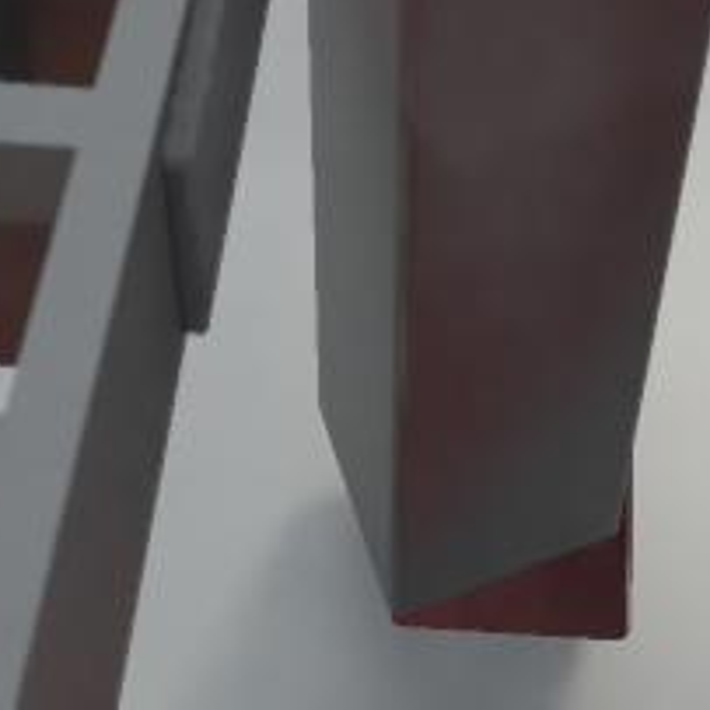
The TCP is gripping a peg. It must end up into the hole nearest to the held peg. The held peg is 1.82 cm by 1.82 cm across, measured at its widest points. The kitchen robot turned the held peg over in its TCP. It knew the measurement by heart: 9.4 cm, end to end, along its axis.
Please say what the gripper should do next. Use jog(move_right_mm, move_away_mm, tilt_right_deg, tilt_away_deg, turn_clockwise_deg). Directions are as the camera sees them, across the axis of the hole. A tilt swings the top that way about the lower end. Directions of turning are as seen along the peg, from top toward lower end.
jog(4.2, 0.5, 0, 0, 24)
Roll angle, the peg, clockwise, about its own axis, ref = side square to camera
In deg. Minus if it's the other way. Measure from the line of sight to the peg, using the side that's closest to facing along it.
-24.4
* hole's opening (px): (515, 514)
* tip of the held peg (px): (465, 462)
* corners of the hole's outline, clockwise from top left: (409, 396), (633, 412), (631, 641), (386, 625)
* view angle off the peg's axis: 26.8°
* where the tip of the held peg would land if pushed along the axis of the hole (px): (461, 515)
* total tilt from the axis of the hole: 0.0°
